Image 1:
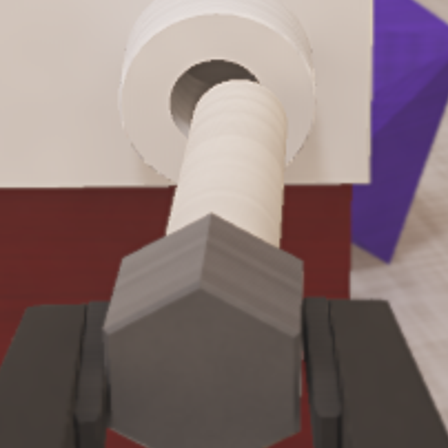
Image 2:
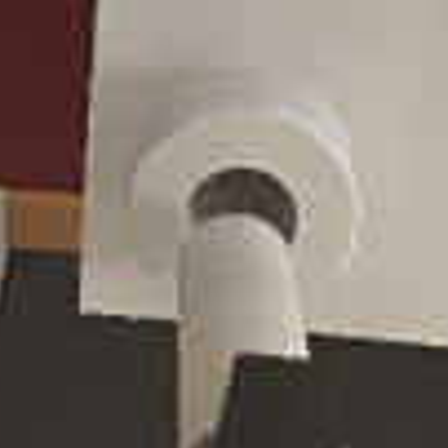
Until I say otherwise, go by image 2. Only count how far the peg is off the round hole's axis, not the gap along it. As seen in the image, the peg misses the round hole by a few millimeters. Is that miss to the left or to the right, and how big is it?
To the left, 0.6 mm
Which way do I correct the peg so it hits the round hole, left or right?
right
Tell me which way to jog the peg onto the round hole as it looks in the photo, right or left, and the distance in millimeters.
Right, 0.6 millimeters
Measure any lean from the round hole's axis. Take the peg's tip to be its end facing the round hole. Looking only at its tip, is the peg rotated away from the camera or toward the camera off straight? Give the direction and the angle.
Away from the camera, 3°
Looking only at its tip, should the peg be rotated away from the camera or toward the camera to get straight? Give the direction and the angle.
Toward the camera, 3°
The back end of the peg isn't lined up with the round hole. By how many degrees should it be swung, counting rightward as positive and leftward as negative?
-3°
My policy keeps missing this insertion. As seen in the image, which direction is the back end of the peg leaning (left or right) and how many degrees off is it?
Right, 3 degrees
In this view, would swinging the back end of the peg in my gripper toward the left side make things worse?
No
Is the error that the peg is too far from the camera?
Yes
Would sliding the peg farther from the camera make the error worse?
Yes
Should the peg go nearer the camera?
Yes
